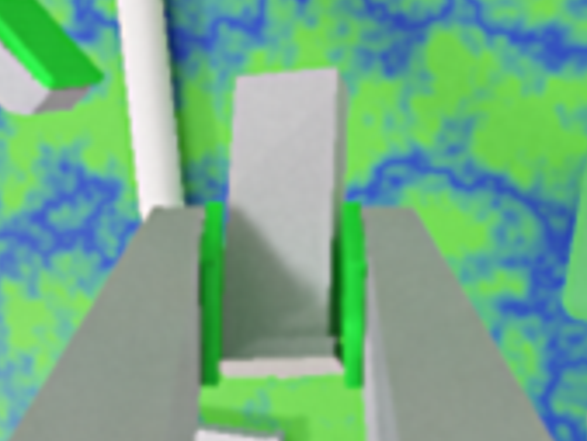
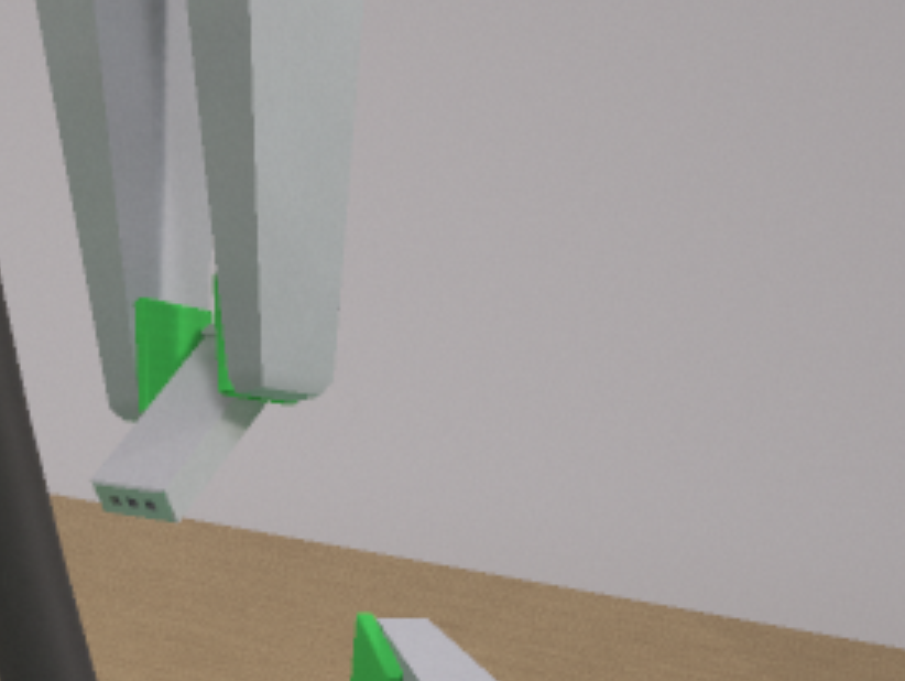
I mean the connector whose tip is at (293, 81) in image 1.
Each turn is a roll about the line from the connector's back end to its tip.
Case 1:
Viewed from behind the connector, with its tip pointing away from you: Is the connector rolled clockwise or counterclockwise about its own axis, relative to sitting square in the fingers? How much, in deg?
Counterclockwise, 17°
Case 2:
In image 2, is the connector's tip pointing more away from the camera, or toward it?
Toward
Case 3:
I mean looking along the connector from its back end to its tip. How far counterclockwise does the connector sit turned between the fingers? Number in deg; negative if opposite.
17
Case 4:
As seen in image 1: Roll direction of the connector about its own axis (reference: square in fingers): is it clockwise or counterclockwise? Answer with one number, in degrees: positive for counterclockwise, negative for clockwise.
17
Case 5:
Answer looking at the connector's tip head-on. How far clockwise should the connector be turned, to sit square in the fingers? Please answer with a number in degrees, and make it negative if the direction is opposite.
-17
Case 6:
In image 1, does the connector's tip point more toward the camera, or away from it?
Away
